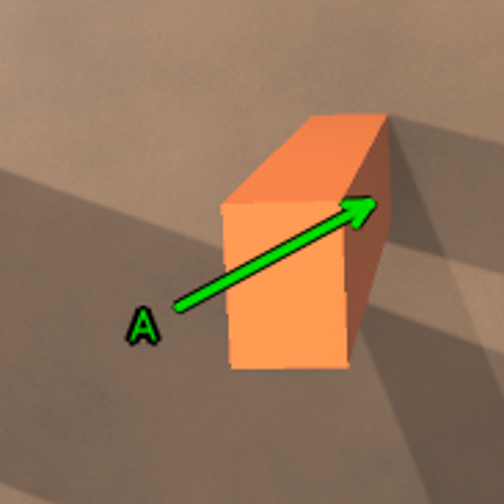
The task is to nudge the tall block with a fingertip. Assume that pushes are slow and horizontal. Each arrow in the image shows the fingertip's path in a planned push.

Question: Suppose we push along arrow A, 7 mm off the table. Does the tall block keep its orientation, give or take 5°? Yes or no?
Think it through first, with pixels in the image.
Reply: The push goes from (178, 307) to (369, 203).
In the image, it goes mostly right.
The center of mass is at (326, 214). Projected to the push's height, it's at (349, 173).
The push's line passes below the center of mass.
Pushing right, below the center of mass, turns it counterclockwise.
Answer: No
